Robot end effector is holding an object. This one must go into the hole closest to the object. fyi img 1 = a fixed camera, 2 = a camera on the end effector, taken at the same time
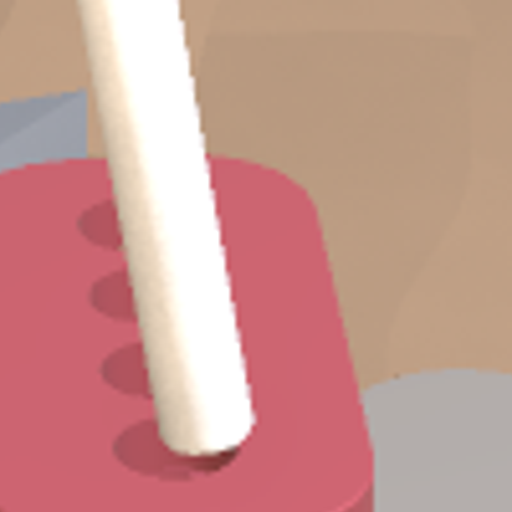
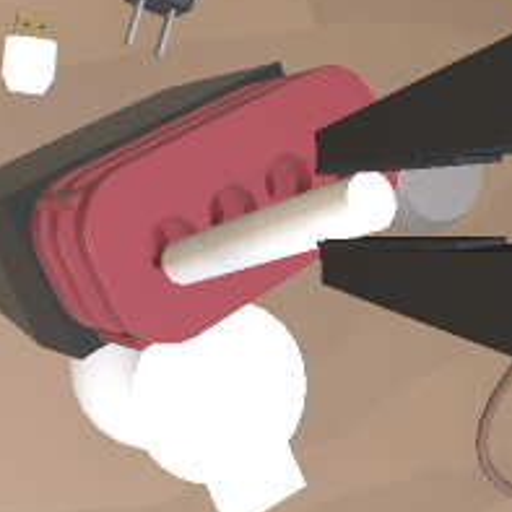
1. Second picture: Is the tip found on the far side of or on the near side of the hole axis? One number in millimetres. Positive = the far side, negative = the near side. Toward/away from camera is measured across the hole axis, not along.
+0.5
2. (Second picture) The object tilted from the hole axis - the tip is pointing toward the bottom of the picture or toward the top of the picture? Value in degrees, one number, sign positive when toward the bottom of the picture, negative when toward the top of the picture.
+10
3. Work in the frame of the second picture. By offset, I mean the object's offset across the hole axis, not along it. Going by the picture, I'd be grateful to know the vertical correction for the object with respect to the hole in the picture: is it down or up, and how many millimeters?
Up, 3.6 mm
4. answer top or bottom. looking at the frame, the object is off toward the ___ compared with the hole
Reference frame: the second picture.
bottom
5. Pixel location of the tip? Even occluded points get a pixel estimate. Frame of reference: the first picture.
(208, 435)
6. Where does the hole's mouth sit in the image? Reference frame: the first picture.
(176, 446)
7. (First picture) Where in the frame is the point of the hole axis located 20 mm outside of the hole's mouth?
(174, 284)
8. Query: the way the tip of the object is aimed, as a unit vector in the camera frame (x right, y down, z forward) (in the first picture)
[0.18, 0.88, 0.44]
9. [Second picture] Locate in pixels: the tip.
(180, 262)
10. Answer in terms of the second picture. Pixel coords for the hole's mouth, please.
(175, 246)
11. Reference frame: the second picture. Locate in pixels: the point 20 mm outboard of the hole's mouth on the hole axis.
(218, 247)
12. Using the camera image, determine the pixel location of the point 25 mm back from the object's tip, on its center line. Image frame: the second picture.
(236, 244)
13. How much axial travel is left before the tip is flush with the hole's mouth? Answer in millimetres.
2.0 mm
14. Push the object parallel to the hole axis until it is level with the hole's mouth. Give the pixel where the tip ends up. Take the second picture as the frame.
(176, 262)
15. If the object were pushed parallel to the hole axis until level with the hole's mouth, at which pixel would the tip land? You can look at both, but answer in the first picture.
(208, 451)
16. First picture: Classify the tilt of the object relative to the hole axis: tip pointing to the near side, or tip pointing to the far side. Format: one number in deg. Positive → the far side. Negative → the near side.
-4
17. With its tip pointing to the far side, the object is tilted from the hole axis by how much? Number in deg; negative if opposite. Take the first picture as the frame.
-4
